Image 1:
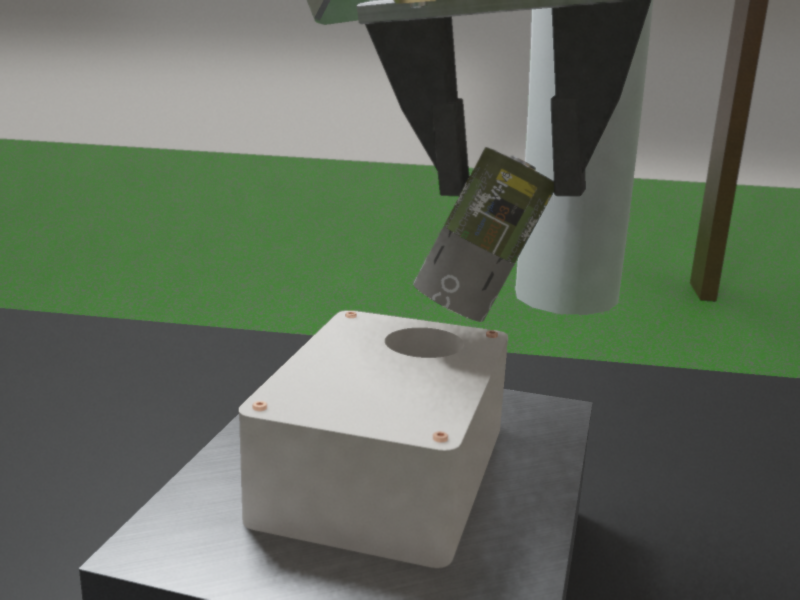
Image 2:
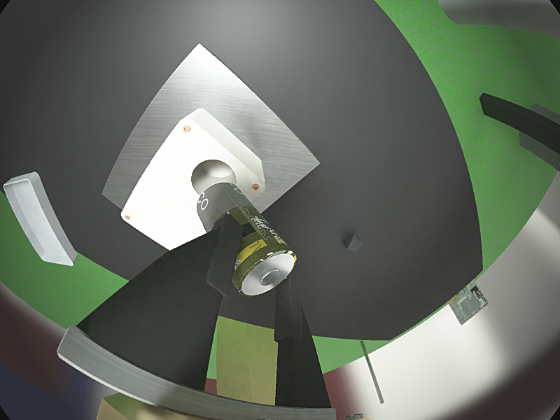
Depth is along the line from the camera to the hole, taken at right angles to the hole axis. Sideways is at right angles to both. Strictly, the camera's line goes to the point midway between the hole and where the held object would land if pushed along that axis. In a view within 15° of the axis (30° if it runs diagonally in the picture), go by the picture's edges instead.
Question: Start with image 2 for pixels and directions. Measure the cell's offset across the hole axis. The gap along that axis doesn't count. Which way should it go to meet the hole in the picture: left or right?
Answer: Left
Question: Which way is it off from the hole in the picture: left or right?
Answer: Right
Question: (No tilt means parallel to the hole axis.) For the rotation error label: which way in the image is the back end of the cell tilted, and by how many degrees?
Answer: Right, 26°
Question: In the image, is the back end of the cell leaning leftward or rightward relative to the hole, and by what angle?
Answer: Rightward, 26°
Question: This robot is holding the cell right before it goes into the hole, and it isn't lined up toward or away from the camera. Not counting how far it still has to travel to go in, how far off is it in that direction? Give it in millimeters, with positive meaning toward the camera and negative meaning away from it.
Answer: -4.1 mm
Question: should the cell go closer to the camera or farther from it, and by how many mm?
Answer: closer to the camera, 4.1 mm
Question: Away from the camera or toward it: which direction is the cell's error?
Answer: Away from the camera.
